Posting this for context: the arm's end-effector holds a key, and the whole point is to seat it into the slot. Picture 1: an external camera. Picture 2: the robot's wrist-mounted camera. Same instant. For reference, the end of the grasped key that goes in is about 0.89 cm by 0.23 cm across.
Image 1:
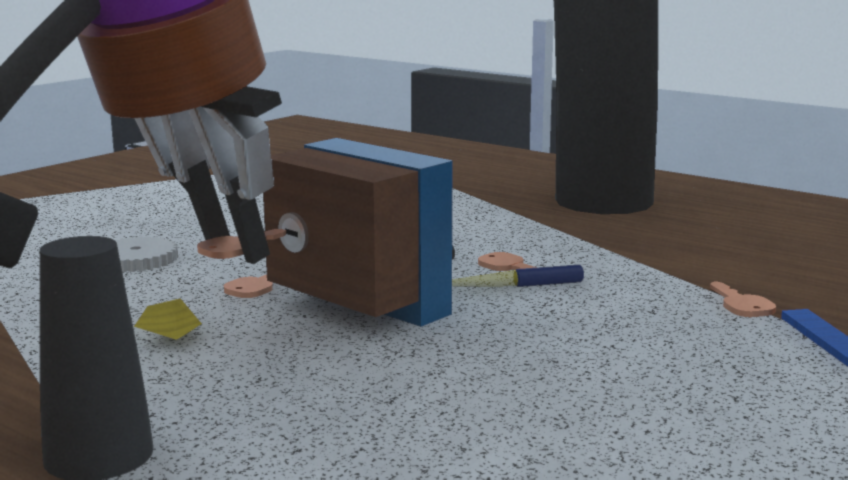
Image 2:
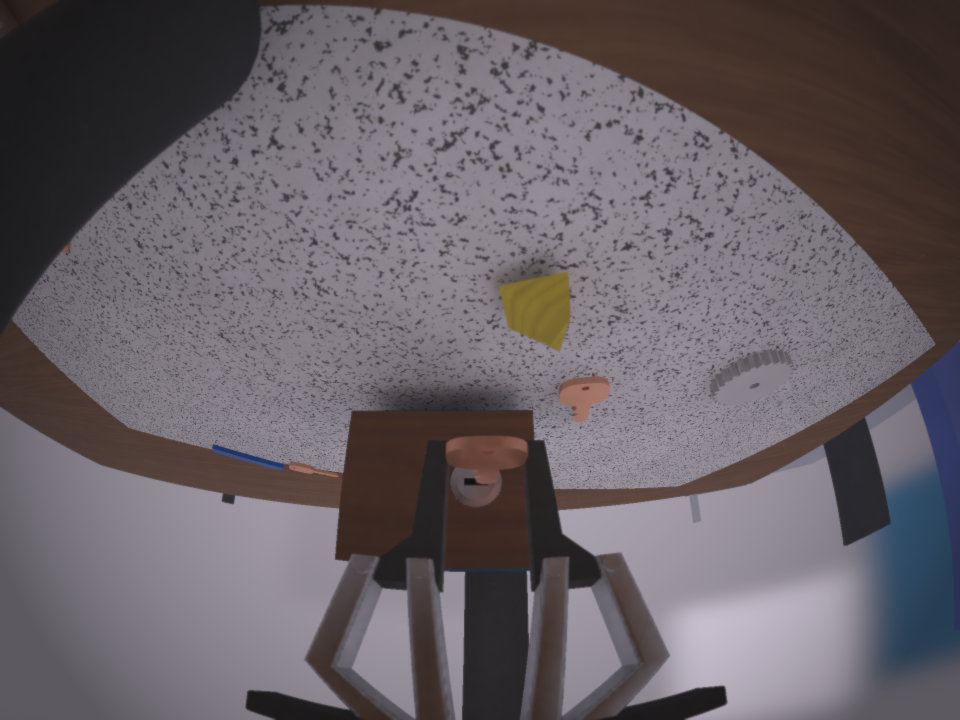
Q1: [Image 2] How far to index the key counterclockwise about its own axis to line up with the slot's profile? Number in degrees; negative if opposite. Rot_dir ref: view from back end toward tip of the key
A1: 0
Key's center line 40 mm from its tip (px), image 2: [486, 451]
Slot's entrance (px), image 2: [476, 481]
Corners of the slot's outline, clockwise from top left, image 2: [463, 477], [488, 477], [488, 485], [463, 485]
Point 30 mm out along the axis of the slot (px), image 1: [245, 245]
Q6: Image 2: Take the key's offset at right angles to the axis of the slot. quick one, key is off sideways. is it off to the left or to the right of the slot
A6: to the right
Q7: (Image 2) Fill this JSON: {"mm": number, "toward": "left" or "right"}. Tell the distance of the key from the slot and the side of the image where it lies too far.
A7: {"mm": 3.6, "toward": "right"}
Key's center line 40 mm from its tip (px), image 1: [220, 248]
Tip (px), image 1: [284, 231]
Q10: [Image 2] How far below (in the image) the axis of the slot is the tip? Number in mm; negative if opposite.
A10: 0.2
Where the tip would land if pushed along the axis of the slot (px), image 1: [286, 231]
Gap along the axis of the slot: 1.6 mm
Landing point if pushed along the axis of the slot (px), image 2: [485, 482]
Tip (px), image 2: [485, 481]
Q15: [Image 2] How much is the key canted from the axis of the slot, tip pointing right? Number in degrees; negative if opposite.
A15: -2
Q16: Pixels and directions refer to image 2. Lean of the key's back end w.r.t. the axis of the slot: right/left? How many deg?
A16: Right, 2°
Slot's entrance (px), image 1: [291, 232]
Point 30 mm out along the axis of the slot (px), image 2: [472, 461]
